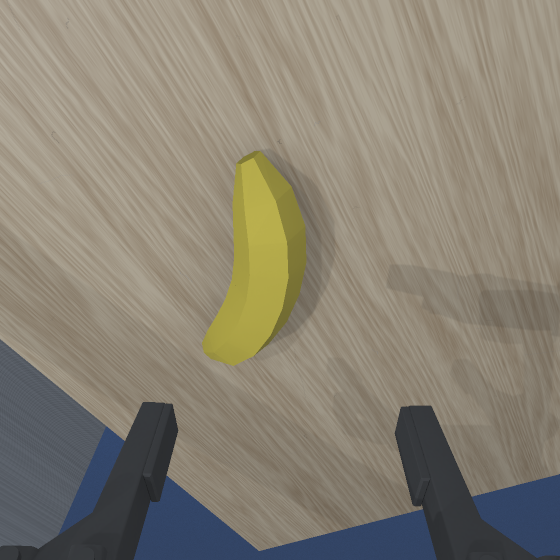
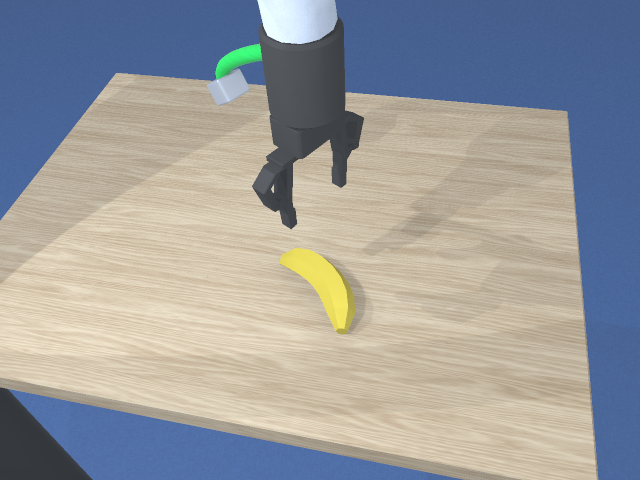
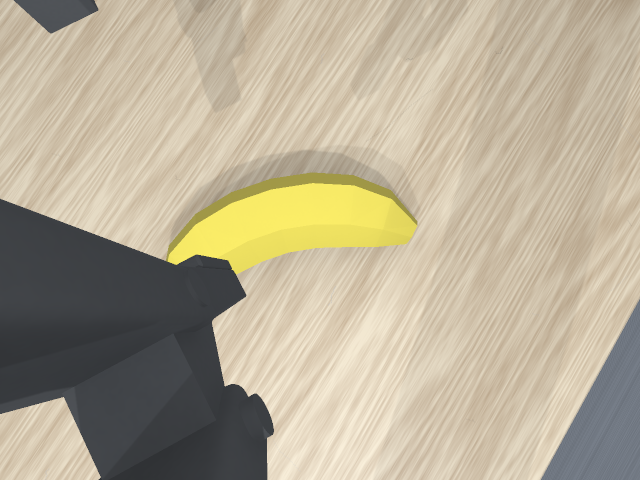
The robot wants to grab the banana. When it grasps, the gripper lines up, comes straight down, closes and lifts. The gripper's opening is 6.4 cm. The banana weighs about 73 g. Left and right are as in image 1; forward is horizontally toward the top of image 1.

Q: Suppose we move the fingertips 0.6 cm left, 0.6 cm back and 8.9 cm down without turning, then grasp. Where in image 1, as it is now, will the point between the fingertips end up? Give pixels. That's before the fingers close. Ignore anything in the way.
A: [274, 271]

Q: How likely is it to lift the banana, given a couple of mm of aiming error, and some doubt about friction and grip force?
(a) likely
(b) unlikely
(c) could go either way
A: c
